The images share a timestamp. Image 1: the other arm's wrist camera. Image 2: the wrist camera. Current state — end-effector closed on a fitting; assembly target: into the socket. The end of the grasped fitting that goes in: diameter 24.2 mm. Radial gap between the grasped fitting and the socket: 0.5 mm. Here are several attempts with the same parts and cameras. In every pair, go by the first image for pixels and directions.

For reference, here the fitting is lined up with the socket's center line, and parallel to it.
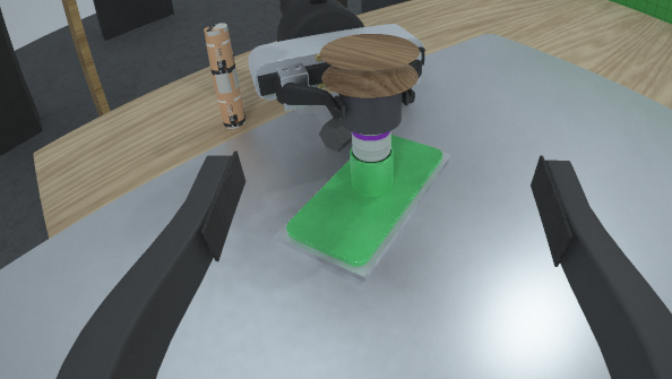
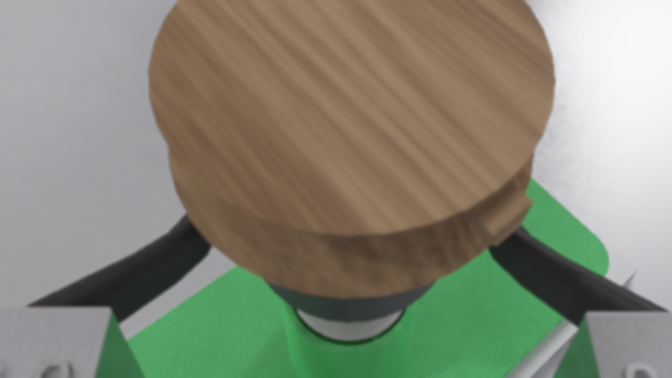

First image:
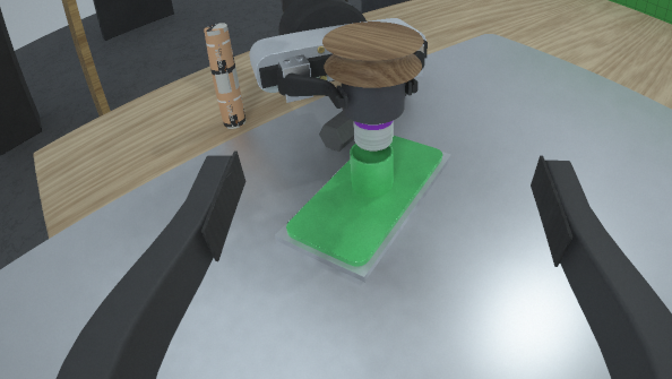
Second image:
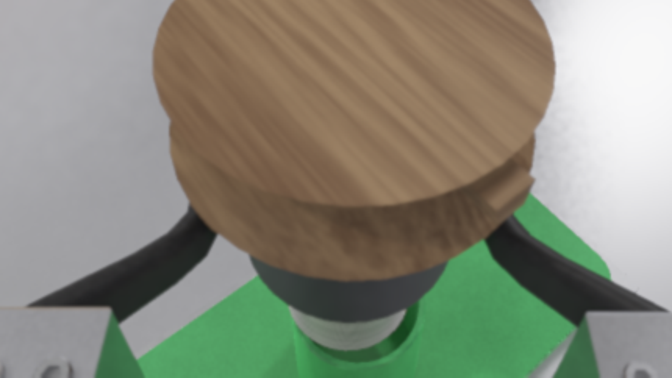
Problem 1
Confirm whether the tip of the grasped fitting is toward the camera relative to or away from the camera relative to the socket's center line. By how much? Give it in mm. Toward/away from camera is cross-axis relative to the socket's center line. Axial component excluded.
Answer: 2 mm away

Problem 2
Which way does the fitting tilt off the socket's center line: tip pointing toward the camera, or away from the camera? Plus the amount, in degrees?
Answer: 2.5° away

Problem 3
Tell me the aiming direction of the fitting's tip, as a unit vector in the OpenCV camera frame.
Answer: [-0.01, 0.72, 0.69]

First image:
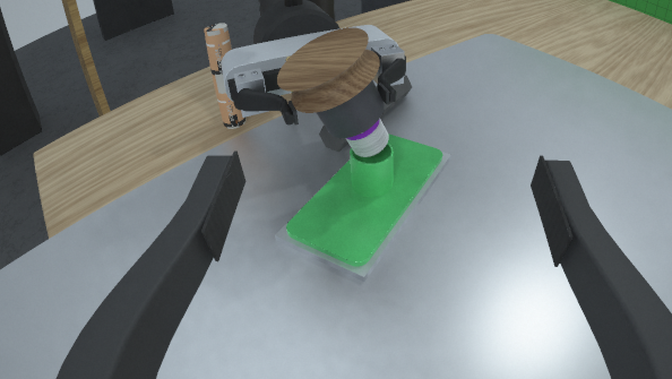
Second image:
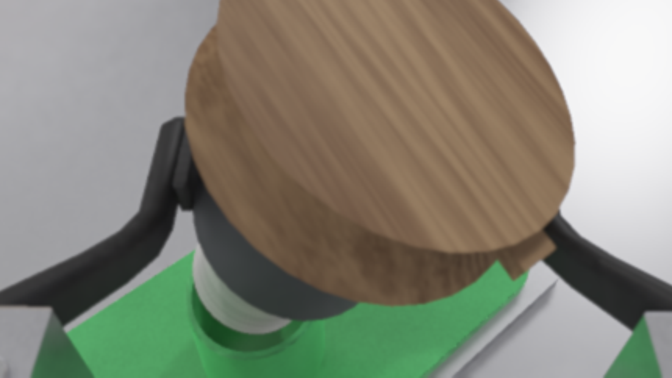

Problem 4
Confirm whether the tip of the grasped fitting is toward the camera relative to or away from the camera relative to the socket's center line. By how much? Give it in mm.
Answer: 0 mm

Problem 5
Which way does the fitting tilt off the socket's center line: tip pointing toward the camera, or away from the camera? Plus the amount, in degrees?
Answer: 7.8° away

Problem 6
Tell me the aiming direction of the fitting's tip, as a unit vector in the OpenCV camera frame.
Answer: [0.36, 0.60, 0.71]

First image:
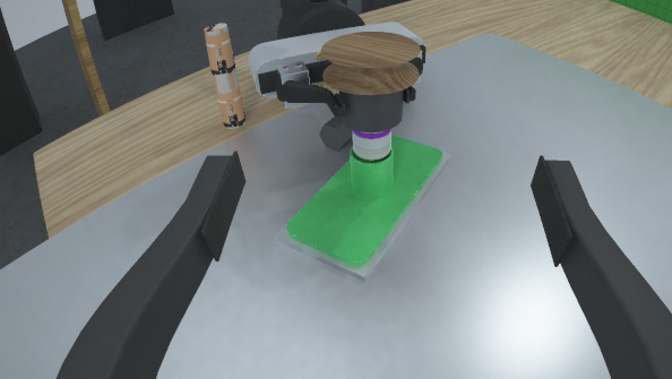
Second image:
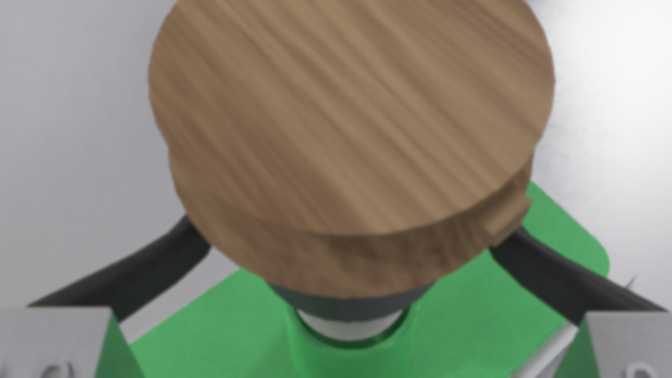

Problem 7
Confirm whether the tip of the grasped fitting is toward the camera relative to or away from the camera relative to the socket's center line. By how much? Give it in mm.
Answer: 0 mm

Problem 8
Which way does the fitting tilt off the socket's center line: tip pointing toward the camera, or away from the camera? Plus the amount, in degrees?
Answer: 0.0°

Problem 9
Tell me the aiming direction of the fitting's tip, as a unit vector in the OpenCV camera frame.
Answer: [-0.01, 0.75, 0.66]

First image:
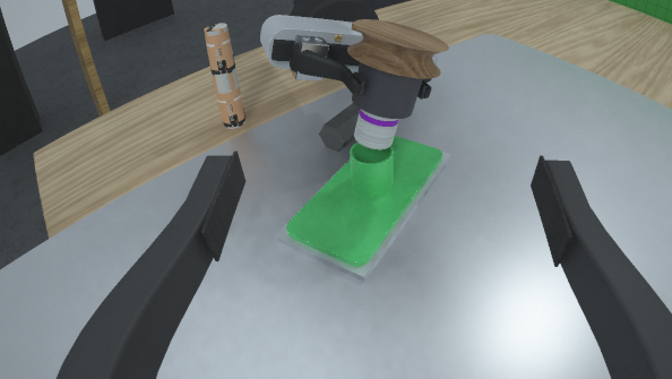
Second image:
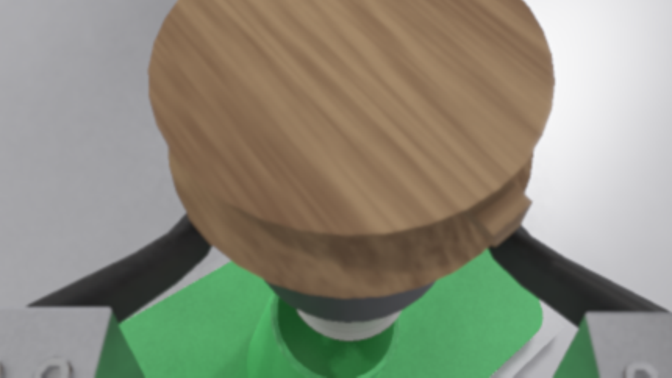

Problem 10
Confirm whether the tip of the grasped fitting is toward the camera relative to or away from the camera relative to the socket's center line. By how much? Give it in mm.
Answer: 2 mm toward

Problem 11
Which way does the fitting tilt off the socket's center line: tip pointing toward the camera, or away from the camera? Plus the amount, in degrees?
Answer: 6.2° toward

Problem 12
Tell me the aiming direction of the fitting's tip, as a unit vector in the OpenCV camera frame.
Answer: [-0.25, 0.80, 0.55]
